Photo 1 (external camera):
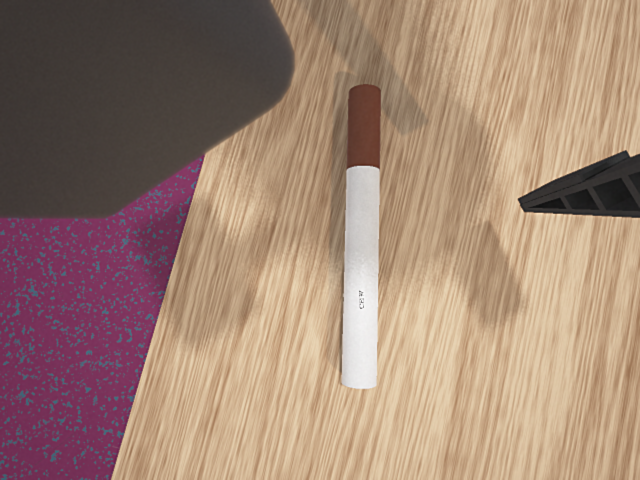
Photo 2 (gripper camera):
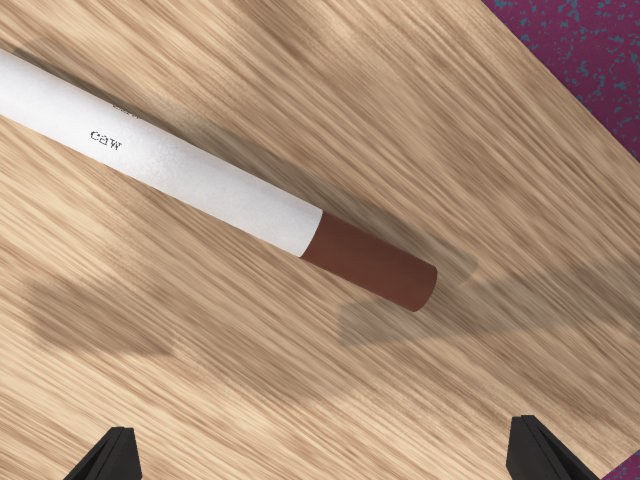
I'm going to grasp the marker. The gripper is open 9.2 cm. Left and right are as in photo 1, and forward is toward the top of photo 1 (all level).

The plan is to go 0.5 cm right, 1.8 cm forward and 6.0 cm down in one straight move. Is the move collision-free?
No
